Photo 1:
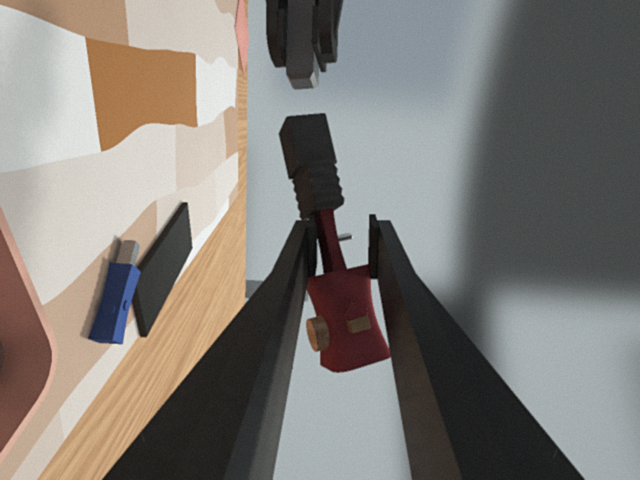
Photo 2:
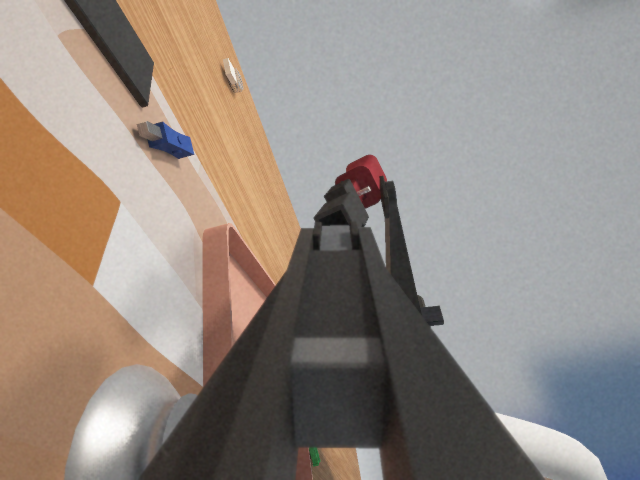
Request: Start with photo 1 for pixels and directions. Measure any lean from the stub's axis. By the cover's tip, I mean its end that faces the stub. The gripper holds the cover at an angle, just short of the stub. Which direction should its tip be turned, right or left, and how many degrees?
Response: Right, 13.7 degrees
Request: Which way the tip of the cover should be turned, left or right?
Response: It should be turned to the right.
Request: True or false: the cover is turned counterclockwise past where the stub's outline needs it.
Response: False
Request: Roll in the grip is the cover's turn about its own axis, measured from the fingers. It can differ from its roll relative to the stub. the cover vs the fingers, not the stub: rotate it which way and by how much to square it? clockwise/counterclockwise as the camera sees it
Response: counterclockwise, 20.8°
